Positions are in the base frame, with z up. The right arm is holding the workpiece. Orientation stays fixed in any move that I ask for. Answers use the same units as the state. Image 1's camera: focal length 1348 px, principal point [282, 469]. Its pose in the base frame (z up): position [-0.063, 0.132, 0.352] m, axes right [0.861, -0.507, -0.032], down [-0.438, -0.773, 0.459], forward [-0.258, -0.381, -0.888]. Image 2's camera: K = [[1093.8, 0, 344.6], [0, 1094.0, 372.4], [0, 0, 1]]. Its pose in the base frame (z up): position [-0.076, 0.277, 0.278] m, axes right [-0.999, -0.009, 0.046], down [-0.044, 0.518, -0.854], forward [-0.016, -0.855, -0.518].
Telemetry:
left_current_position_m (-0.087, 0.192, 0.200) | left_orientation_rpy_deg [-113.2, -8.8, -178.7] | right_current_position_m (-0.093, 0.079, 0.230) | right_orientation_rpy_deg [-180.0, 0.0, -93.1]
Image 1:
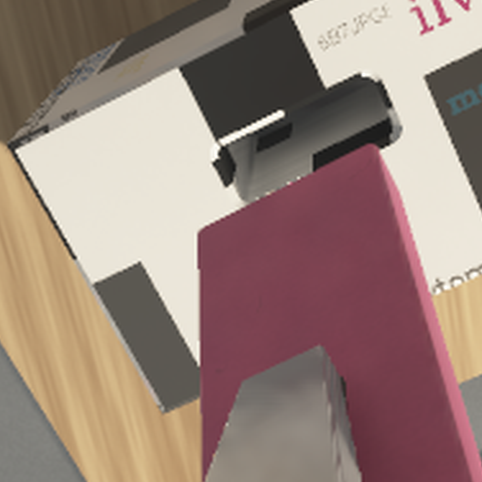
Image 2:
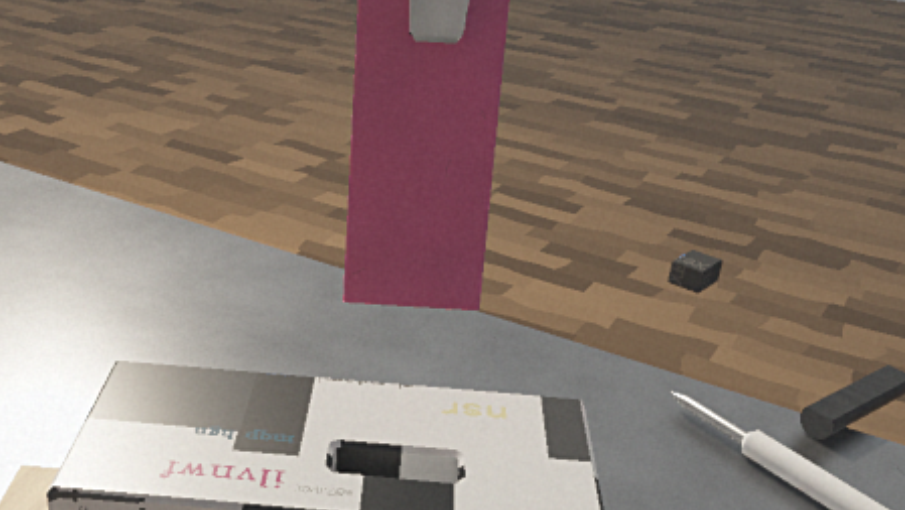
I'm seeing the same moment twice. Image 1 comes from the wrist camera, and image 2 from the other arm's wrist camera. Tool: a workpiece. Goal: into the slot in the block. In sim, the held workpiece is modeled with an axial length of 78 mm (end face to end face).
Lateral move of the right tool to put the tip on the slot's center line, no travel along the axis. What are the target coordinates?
(-0.093, 0.079, 0.230)
